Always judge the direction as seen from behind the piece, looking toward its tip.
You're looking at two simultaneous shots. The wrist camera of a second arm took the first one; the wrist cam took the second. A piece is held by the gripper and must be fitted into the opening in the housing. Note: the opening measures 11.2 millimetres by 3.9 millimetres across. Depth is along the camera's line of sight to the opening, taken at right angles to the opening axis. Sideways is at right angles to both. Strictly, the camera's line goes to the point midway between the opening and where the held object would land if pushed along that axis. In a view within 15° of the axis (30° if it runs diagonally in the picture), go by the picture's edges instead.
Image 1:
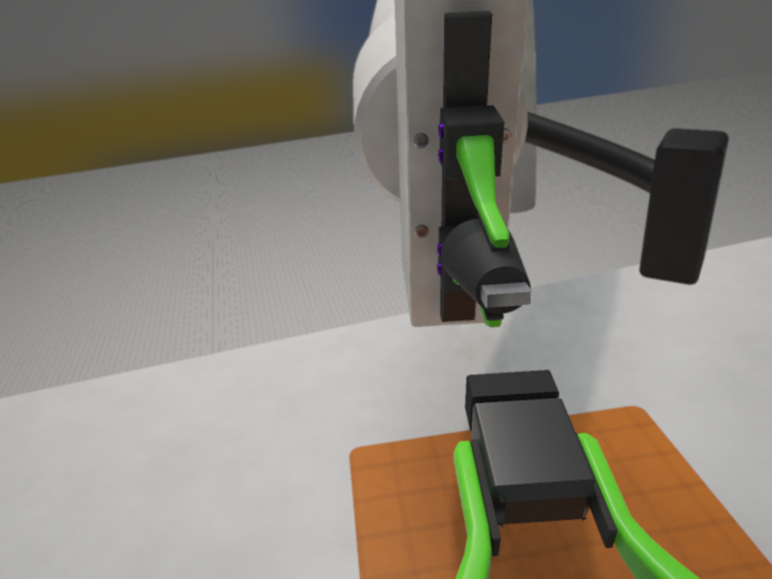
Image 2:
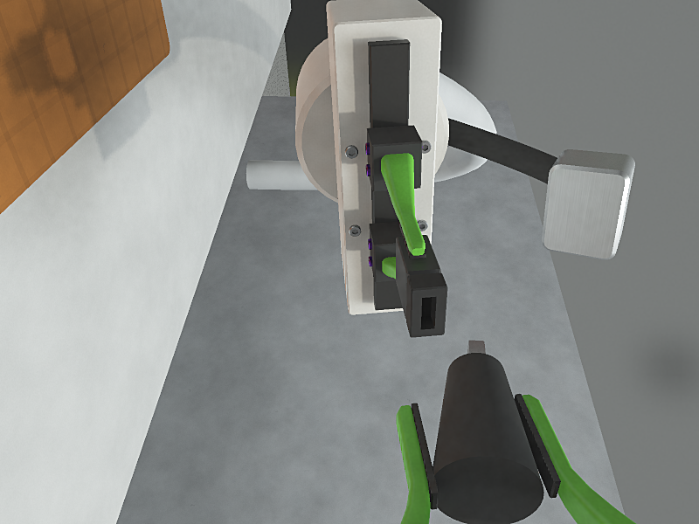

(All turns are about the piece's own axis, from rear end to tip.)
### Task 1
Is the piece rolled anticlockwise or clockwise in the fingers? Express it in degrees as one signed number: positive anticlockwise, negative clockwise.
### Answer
0
